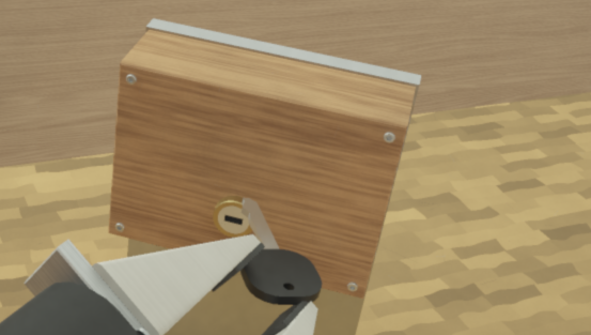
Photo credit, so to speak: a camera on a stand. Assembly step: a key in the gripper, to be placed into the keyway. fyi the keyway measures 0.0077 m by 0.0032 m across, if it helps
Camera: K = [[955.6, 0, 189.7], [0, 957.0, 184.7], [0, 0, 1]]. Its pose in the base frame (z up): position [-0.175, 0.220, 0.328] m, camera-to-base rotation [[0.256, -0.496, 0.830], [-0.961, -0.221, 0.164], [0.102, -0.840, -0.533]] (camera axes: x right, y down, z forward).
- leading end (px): (245, 200)
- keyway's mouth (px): (233, 219)
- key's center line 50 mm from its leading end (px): (283, 280)
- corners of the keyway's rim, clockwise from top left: (224, 214), (243, 219), (242, 225), (224, 220)
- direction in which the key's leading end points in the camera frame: [-0.21, -0.54, 0.81]
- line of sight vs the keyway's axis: 35 degrees
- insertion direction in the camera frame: [0.28, -0.49, 0.83]
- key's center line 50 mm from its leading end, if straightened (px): (211, 273)
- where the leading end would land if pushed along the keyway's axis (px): (251, 186)

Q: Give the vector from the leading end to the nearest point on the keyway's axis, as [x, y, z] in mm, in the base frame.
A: [0.1, 5.3, -18.0]

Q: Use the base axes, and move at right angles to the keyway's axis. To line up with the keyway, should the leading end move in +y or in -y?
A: +y

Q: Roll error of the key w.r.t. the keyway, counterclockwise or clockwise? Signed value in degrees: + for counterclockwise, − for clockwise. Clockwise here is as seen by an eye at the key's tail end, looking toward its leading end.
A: -4

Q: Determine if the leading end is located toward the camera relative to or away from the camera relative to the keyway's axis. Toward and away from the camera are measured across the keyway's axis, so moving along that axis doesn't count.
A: toward

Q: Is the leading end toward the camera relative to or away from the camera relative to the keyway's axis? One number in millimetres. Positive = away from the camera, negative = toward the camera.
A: -19

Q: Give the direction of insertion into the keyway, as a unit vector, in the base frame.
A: [1.00, -0.02, 0.00]

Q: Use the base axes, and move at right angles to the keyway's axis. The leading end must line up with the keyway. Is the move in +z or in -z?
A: -z
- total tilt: 29 degrees
